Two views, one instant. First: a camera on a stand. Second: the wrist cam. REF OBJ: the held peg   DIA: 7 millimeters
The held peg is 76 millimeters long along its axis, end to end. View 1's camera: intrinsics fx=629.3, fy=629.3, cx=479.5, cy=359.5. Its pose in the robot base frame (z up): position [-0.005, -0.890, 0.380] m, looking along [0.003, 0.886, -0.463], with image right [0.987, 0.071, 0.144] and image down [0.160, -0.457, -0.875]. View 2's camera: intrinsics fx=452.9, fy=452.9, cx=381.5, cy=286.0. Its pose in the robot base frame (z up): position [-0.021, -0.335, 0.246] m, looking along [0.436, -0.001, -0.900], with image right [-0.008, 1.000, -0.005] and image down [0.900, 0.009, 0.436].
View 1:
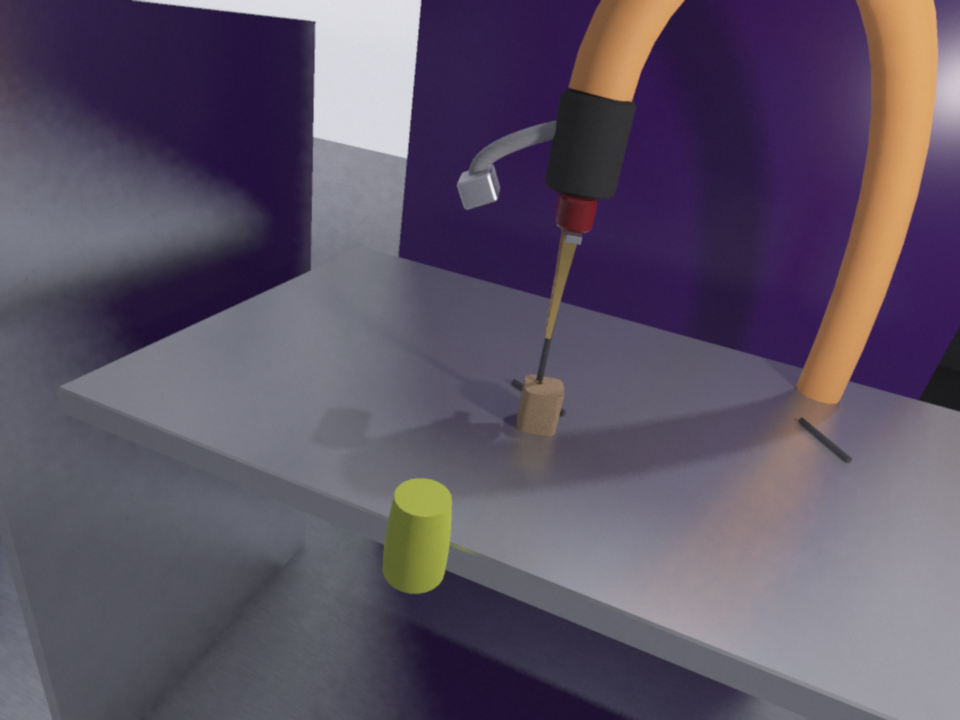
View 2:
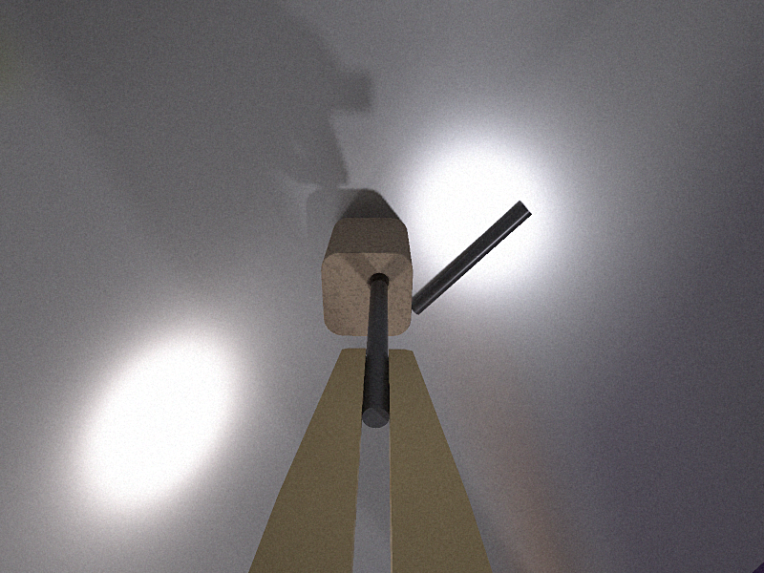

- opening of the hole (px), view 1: (538, 382)
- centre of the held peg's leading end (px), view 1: (539, 379)
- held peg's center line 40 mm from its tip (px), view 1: (547, 344)
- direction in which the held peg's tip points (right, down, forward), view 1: [-0.14, 0.87, 0.46]
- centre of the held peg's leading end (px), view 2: (378, 287)
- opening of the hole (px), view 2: (379, 282)
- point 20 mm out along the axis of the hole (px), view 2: (378, 305)
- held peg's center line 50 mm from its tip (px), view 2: (377, 359)
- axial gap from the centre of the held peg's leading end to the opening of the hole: 3.1 mm
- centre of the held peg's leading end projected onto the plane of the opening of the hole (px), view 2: (379, 284)
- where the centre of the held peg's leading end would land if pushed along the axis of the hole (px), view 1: (538, 382)
